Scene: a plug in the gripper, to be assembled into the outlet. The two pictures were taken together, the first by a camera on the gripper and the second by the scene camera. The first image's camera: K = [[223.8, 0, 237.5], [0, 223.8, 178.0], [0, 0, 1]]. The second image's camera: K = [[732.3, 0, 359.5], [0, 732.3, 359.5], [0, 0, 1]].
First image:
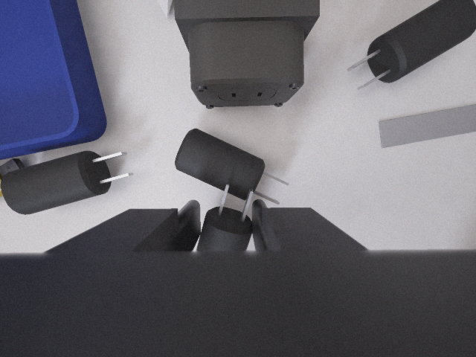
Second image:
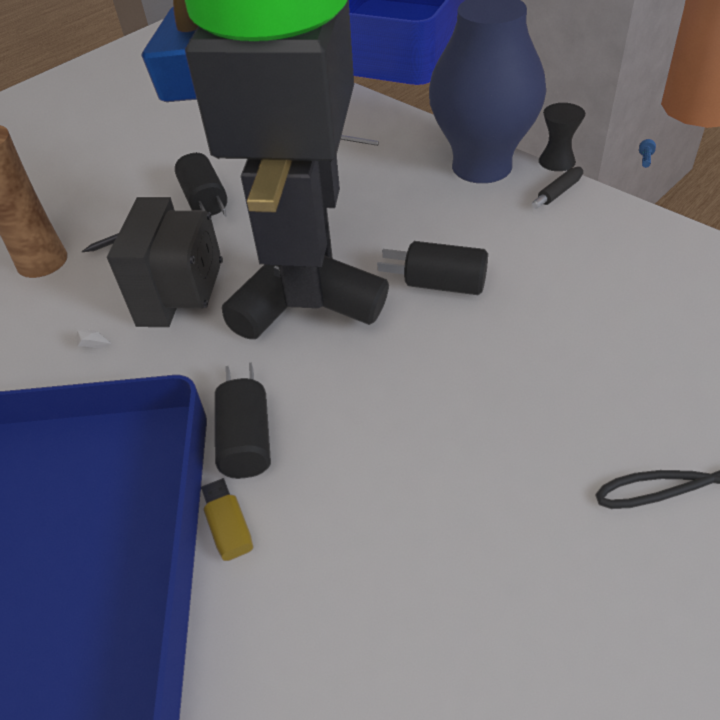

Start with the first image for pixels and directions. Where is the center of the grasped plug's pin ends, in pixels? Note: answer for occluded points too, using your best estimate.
(239, 186)
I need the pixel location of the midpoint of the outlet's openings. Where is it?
(246, 94)
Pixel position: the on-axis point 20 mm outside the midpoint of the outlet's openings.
(247, 136)
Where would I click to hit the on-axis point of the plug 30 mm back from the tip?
(225, 236)
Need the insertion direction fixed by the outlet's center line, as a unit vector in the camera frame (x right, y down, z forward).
[-0.03, -0.99, -0.09]
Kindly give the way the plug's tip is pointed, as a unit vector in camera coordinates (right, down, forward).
[0.27, -0.93, -0.26]
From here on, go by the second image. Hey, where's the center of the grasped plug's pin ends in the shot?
(279, 263)
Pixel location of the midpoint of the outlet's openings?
(205, 254)
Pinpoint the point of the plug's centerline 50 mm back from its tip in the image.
(356, 294)
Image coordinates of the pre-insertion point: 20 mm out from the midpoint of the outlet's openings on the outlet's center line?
(237, 255)
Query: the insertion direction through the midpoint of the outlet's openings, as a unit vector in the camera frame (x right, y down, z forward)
[-0.99, -0.03, 0.12]
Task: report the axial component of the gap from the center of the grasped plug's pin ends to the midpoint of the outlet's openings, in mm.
45 mm
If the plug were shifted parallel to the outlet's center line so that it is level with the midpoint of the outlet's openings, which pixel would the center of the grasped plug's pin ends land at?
(204, 262)
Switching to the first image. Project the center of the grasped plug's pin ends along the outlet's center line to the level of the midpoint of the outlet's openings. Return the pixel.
(236, 96)
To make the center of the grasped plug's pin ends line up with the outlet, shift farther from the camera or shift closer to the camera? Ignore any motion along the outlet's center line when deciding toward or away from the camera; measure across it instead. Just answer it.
closer
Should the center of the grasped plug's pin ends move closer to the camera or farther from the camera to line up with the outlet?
closer
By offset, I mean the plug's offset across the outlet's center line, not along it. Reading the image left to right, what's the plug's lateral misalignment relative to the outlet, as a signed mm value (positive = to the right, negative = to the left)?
-5 mm
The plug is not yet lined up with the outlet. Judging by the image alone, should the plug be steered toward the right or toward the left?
Toward the right
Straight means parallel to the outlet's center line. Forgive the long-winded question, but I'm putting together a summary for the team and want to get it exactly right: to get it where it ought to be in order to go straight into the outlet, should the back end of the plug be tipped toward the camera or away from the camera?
Toward
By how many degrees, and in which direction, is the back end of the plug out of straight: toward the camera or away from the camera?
10.2°, away from the camera
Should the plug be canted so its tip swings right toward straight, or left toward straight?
Left
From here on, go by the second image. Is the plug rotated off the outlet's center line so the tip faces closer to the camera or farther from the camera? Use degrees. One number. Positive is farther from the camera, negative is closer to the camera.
6.7
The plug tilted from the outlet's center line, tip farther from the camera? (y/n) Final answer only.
yes
